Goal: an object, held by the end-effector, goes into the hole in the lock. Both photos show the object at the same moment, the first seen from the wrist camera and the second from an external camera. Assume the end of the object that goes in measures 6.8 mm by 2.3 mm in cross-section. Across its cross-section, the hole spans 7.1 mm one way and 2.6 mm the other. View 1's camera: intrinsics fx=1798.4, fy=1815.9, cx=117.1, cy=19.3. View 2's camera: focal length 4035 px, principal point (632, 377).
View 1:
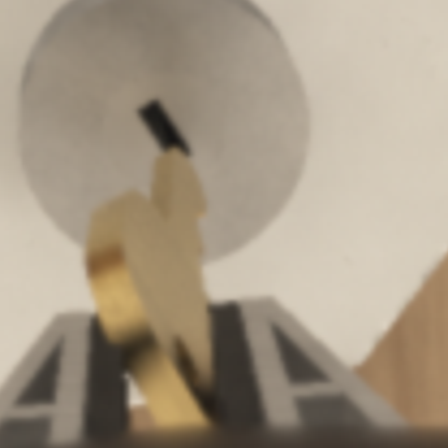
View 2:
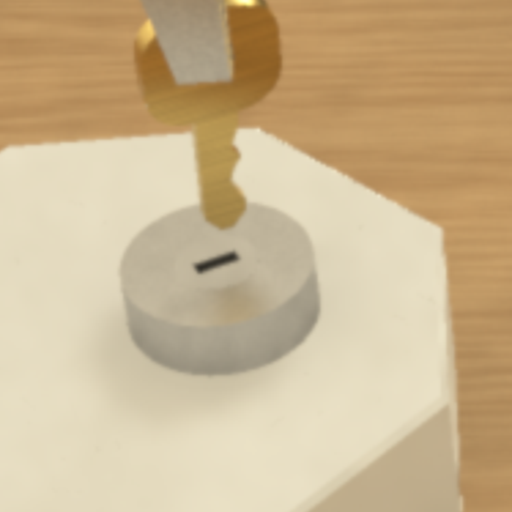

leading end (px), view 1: (182, 170)
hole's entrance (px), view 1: (164, 132)
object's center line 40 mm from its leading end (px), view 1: (168, 362)
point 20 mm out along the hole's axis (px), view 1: (178, 196)
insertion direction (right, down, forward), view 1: [-0.04, -0.23, 0.97]
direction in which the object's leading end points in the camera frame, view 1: [0.06, -0.29, 0.96]
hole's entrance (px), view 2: (216, 262)
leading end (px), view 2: (225, 223)
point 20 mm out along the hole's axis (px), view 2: (201, 160)
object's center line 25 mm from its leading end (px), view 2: (213, 105)
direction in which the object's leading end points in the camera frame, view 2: [0.00, 0.67, 0.74]
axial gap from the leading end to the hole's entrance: 6.7 mm
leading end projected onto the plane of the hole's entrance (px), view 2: (230, 257)
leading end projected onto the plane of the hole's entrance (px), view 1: (177, 150)
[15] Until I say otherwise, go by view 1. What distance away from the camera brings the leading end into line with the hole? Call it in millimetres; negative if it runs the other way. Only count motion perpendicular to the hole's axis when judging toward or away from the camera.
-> -2.2
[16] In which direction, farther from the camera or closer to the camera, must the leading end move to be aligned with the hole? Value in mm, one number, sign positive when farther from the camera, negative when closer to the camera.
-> -2.2
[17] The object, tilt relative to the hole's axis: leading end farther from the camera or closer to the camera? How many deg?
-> closer, 2°
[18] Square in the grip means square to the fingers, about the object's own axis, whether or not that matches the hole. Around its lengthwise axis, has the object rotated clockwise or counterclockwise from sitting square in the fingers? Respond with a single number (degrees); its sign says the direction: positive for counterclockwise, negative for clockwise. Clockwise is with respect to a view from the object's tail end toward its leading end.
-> 25
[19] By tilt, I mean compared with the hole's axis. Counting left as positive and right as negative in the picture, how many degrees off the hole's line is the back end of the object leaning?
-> 6°
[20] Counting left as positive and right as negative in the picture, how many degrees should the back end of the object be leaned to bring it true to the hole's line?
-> -6°
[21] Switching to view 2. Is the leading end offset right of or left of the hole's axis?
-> right
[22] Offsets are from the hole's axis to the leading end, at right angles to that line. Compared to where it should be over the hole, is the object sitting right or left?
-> right
